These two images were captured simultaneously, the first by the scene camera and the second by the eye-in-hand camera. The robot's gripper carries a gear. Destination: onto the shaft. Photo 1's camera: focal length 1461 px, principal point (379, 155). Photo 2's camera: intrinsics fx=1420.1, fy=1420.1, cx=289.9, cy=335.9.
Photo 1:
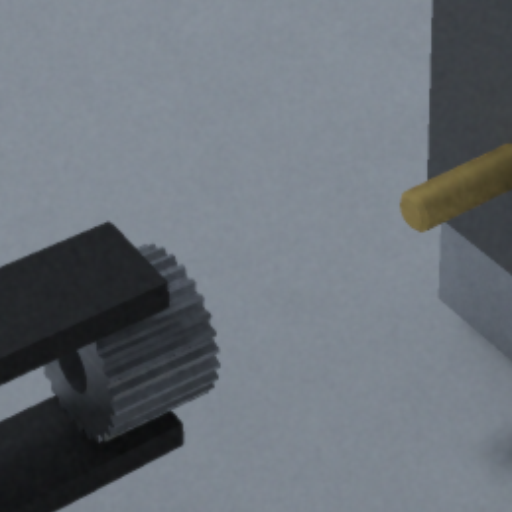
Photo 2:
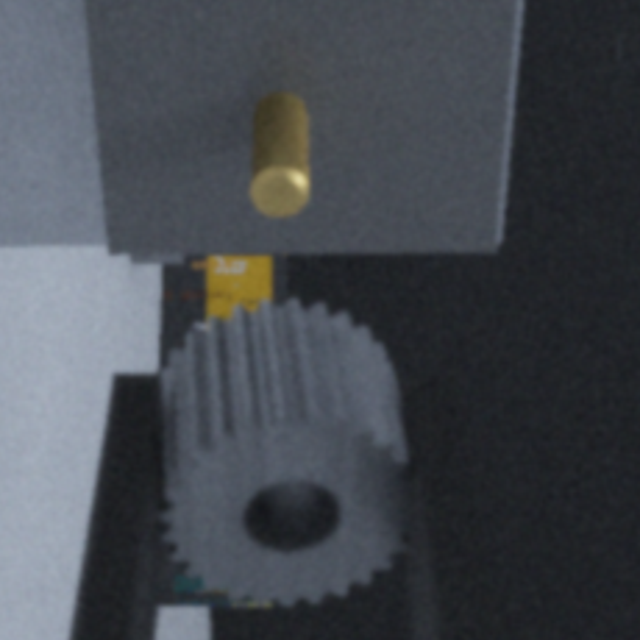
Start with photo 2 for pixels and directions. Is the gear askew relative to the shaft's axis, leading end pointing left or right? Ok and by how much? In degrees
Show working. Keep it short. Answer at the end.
Leading end at (276, 395)
10 mm back along its center line: (285, 469)
If it were straight, that would be at (275, 466)
The difference has a component of 10.4 px right
At about 11.76 px/mm, that's 10.4 / 11.76 = 0.9 mm
Its back end leans asin(0.9 / 10) = 5° that way, so its leading end points left
=> Left, 5 degrees
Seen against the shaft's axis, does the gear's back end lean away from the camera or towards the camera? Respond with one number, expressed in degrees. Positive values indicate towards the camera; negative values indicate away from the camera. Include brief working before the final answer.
If it were straight, the gear would be seen about 37° from end-on
It's seen about 40° from end-on
Its back end leans 40 - 37 = 3° away from the camera, so its leading end points towards the camera
=> -3
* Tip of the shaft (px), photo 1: (410, 213)
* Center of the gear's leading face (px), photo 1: (174, 319)
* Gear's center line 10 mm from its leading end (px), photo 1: (109, 347)
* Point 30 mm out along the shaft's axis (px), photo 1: (237, 296)
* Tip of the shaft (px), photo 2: (279, 195)
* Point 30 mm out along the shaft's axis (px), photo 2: (278, 348)
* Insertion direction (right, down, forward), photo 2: [0.00, -0.57, 0.82]
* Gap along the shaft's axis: 39.1 mm
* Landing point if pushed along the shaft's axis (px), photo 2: (278, 185)
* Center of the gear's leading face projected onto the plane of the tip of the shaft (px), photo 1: (405, 210)
